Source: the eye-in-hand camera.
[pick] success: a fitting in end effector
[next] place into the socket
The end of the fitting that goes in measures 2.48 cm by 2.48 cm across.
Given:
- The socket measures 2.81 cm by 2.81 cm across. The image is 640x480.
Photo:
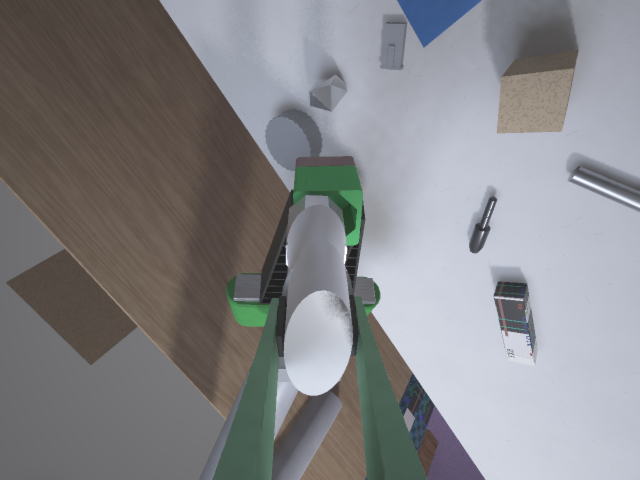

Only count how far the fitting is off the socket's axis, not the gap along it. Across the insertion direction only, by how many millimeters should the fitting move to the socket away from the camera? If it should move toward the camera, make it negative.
+4 mm
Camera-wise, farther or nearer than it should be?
Nearer
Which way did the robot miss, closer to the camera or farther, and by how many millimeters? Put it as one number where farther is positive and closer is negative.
-4 mm
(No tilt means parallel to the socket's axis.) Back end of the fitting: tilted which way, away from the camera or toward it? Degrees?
Away from the camera, 2°
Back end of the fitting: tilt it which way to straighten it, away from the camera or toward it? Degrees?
Toward the camera, 2°
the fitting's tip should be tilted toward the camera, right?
no
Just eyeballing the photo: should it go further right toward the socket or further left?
It should go further right.
